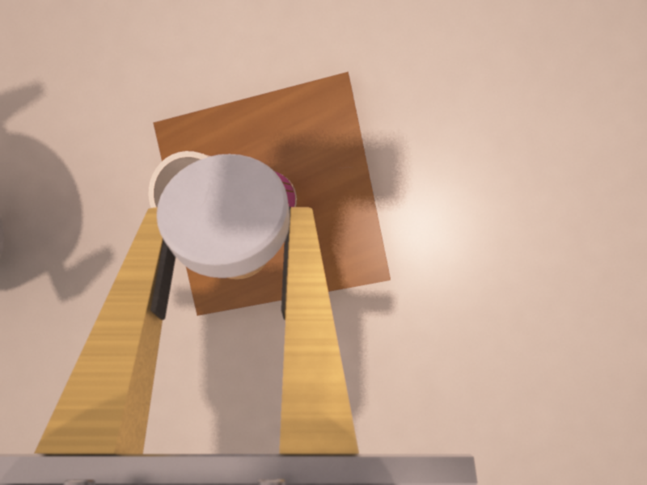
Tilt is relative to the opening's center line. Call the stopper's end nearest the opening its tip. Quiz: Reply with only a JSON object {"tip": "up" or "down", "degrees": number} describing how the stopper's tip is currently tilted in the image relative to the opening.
{"tip": "down", "degrees": 31}
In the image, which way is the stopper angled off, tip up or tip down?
Tip down
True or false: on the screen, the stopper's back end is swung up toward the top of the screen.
True
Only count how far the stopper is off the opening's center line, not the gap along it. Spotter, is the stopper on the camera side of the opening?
Yes
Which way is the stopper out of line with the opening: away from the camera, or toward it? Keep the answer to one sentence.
It is out of line toward the camera.
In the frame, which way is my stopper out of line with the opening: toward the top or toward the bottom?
bottom
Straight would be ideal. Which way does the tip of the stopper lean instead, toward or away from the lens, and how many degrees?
Away from the lens, 11°
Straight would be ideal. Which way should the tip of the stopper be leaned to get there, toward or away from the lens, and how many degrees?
Toward the lens, 11°
